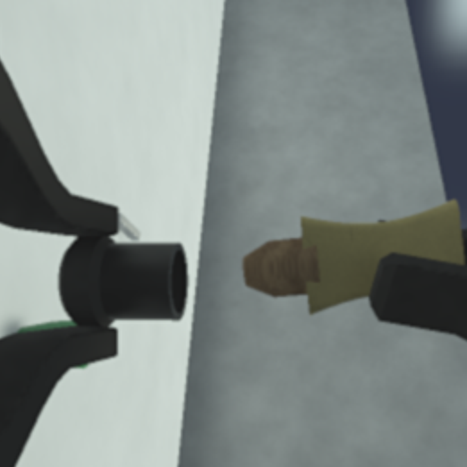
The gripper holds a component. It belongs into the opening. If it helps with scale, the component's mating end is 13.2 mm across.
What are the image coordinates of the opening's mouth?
(179, 281)
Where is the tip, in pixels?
(245, 271)
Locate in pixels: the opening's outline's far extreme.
(186, 281)
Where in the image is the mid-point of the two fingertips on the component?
(370, 264)
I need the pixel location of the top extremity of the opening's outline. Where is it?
(179, 249)
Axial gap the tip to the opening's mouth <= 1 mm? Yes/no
no
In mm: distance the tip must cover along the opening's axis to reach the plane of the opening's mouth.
14 mm
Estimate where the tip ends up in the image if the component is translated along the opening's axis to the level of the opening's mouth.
(184, 271)
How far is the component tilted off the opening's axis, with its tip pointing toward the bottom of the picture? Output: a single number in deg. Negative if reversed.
5
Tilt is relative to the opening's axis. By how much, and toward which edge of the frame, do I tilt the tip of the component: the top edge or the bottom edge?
5° toward the top edge
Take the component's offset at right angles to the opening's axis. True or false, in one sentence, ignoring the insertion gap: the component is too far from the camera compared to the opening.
True, it is too far from the camera.
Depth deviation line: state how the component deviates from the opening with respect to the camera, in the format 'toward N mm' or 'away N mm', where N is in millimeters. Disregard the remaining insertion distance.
away 5 mm
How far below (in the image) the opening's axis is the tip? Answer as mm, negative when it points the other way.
-2
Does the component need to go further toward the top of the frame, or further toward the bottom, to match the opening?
Further toward the bottom
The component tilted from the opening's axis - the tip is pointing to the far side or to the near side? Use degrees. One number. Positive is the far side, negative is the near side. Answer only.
2
